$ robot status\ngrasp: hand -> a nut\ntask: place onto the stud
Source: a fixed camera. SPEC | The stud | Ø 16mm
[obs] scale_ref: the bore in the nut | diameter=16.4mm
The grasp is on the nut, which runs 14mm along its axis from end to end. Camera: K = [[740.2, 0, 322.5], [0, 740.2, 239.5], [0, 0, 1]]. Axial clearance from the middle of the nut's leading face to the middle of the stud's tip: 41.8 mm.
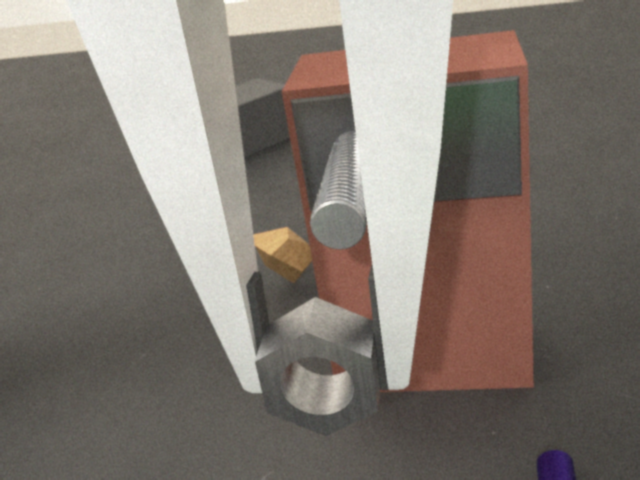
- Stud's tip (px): (337, 226)

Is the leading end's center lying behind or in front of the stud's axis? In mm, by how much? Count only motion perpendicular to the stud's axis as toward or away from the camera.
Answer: Behind, 9.8 mm

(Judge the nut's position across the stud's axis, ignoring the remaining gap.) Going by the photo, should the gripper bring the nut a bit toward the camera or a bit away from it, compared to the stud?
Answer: A bit toward the camera, 9.8 mm.

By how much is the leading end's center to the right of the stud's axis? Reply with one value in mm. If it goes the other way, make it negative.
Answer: 3.3

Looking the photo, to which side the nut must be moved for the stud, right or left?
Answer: Left
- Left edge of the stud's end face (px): (312, 220)

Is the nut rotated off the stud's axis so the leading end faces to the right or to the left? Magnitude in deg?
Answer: 0°
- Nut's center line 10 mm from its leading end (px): (319, 376)
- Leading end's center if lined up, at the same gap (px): (318, 312)
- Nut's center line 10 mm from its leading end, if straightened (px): (319, 375)

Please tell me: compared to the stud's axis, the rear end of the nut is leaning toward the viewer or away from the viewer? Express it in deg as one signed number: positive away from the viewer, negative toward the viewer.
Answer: 0
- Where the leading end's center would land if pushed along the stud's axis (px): (342, 258)
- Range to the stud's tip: 20.6 cm
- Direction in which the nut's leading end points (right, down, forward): [0.13, -0.49, 0.86]
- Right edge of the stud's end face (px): (363, 231)
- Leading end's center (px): (324, 348)
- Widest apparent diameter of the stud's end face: 52 px
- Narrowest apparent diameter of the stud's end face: 45 px
